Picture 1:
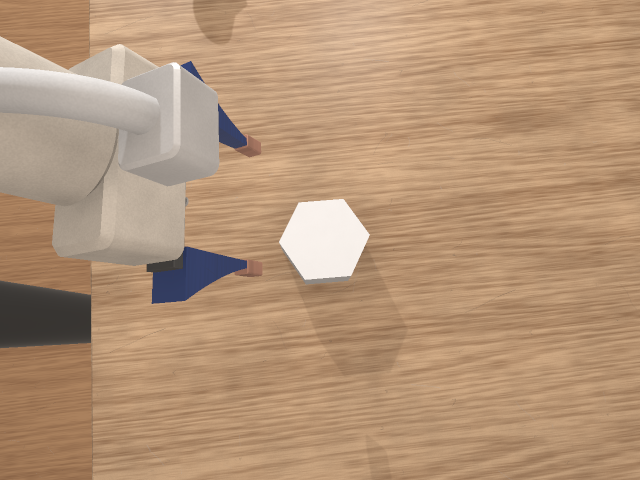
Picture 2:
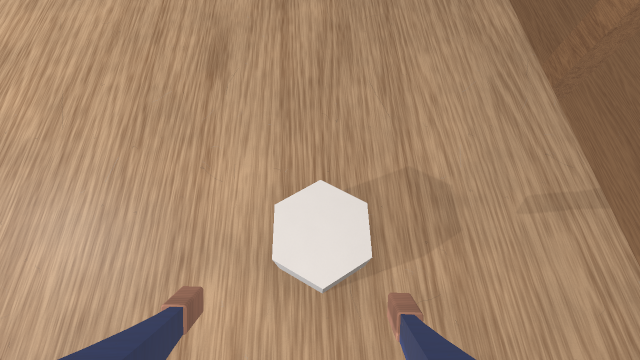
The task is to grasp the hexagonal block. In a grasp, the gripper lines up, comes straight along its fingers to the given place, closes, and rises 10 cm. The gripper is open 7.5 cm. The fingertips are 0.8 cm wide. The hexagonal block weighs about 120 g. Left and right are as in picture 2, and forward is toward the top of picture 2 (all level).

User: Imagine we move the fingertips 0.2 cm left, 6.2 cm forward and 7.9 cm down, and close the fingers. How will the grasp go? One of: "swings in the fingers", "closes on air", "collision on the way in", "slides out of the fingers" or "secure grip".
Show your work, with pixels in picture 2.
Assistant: Open fingertips: [253, 214] and [354, 217]
Their height above the table: 2.1 cm
Way in: a finger hits the hexagonal block at [359, 231].
Answer: collision on the way in

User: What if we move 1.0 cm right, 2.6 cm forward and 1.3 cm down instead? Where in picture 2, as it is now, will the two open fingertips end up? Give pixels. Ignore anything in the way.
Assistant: [242, 243] and [396, 248]

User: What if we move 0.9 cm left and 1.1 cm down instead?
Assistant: [193, 300] and [361, 306]
